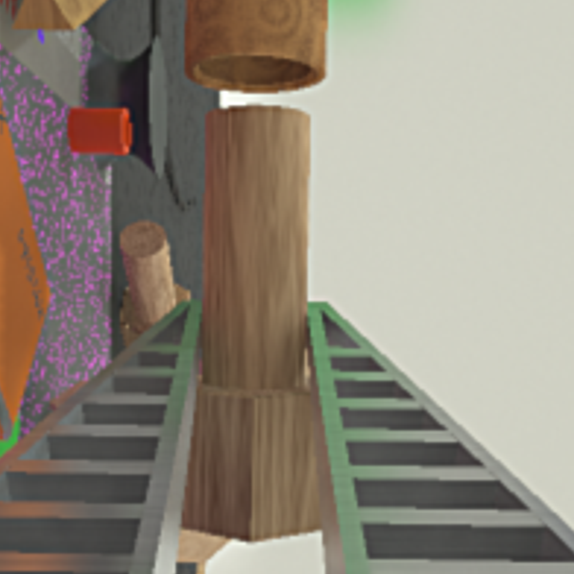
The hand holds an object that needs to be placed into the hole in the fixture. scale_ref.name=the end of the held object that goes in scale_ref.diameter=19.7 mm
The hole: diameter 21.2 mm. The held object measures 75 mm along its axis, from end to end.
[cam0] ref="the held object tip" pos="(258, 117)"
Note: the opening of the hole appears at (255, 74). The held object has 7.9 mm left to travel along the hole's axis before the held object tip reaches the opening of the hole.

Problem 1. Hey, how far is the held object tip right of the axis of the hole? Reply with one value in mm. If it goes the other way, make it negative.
0.6
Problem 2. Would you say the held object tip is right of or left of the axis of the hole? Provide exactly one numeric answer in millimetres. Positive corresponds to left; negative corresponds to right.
-0.6
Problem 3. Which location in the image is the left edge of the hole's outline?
(198, 74)
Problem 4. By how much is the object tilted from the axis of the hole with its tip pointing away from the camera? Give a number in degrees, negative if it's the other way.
0
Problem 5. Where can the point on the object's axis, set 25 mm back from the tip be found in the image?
(255, 252)
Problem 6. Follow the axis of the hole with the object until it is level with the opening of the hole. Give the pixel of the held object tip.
(258, 74)
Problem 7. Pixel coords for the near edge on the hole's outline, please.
(255, 57)
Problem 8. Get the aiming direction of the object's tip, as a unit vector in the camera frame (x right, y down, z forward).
[0.02, -1.00, -0.05]
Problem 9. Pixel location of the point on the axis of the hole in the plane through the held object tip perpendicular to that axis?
(254, 117)
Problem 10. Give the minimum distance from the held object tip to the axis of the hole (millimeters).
0.6
